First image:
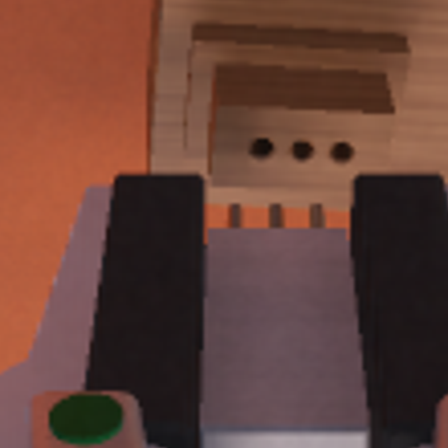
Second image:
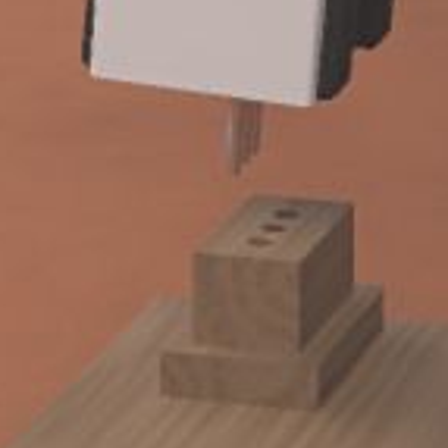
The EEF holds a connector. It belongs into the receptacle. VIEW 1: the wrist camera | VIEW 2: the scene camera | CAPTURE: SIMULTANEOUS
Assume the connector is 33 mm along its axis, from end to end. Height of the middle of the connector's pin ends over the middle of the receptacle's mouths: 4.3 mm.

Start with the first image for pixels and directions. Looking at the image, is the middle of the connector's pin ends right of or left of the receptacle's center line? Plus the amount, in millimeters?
left, 2.9 mm
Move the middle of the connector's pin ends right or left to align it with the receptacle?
right
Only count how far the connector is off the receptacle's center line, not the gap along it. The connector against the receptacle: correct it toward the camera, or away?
toward the camera
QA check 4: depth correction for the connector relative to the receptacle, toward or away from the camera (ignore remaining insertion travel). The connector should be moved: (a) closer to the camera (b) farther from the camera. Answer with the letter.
a
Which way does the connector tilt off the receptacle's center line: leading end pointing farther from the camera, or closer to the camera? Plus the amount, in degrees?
farther, 5°
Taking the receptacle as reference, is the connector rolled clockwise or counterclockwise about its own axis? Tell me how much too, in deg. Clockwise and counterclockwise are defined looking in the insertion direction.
counterclockwise, 5°
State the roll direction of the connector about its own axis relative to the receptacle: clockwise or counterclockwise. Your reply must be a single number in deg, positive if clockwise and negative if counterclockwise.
-5
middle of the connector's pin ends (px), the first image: (276, 210)
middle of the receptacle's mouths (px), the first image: (301, 151)
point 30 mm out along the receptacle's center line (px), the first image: (335, 380)
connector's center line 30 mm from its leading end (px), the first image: (283, 427)
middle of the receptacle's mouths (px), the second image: (275, 226)
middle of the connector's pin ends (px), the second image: (241, 162)
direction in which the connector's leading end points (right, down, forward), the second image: [-0.10, 0.99, 0.10]
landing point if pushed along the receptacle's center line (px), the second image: (241, 215)
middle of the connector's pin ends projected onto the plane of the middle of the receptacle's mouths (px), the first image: (272, 182)
